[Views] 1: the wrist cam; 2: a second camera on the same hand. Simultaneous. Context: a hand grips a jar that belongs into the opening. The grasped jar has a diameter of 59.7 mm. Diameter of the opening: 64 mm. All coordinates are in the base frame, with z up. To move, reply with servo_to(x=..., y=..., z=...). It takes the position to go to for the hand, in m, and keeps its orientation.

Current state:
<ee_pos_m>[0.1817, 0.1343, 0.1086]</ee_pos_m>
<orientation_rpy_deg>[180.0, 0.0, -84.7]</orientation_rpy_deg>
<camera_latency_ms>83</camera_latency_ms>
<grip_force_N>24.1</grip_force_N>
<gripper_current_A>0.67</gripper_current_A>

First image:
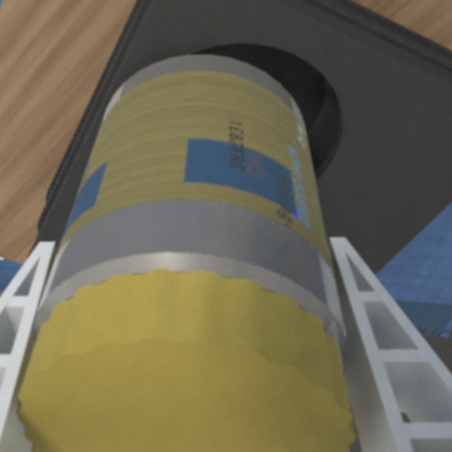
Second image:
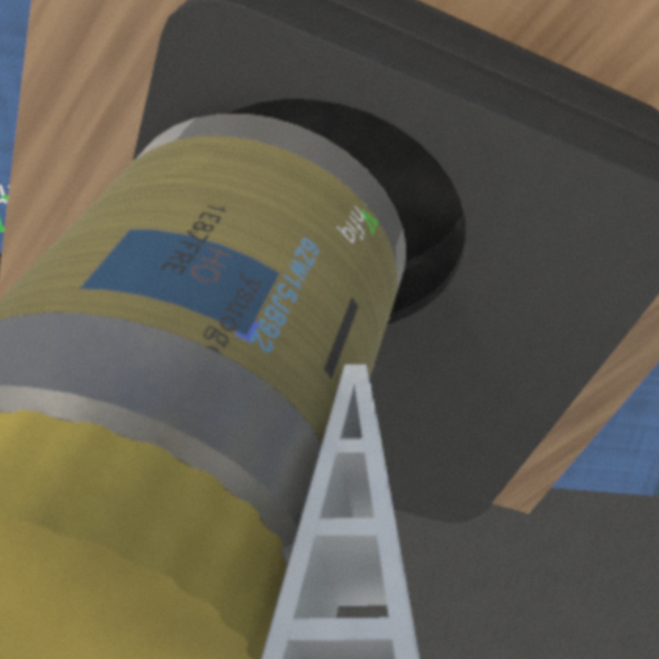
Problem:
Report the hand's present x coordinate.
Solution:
0.1817 m
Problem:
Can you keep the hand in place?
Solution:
servo_to(x=0.1817, y=0.1343, z=0.1086)
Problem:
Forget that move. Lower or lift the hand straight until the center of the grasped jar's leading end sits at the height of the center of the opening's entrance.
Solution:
servo_to(x=0.1817, y=0.1343, z=0.1064)
